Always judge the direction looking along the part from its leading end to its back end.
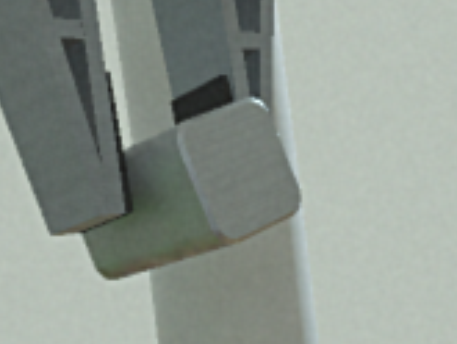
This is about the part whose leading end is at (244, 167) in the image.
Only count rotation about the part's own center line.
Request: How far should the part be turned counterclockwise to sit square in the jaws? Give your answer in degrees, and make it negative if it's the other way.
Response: -16
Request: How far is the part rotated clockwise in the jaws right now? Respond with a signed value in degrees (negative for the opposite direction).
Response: -16
